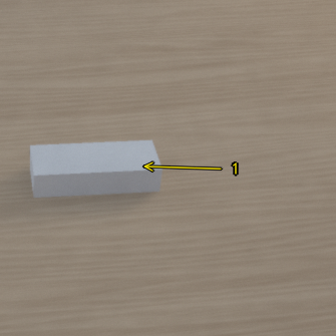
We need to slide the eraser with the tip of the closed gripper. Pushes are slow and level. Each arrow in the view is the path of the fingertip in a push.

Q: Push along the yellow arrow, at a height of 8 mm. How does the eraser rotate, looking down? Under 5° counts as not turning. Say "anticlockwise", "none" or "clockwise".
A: none
